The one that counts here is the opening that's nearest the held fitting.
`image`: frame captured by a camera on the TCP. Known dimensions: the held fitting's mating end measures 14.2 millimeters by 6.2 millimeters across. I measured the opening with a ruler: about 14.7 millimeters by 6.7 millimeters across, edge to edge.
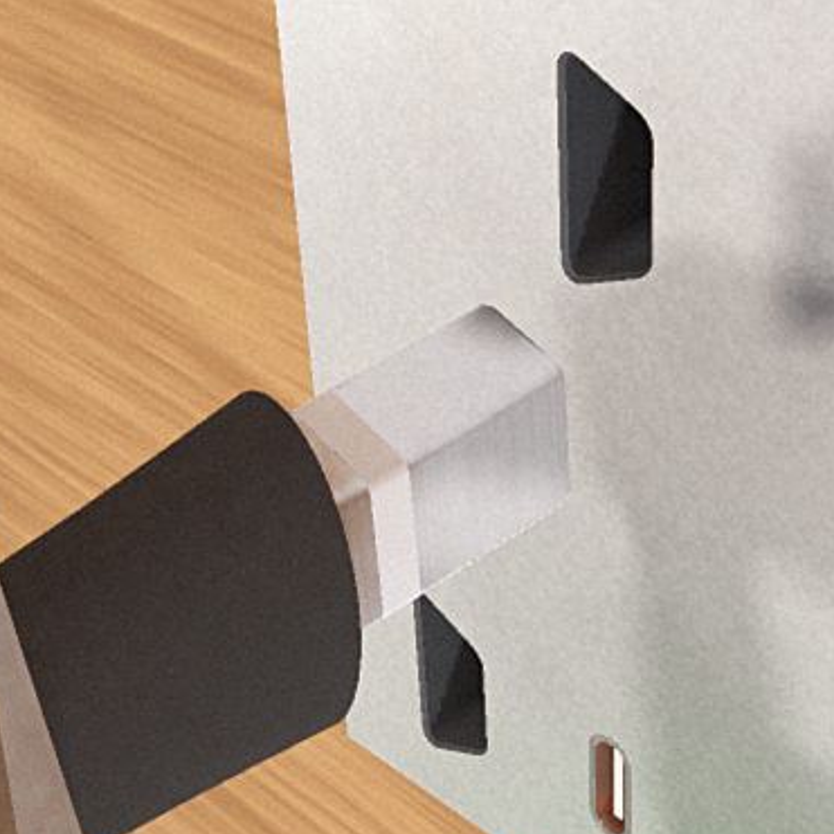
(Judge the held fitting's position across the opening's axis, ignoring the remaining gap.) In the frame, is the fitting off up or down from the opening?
down
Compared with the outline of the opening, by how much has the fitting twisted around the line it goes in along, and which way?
Anticlockwise, 2.0°.
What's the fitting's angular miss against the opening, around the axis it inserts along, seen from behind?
2.0 degrees counterclockwise
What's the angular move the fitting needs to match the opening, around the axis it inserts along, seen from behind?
2.0 degrees clockwise
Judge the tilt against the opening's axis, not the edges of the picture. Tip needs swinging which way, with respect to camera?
Toward the camera.
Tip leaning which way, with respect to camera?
Away from the camera.
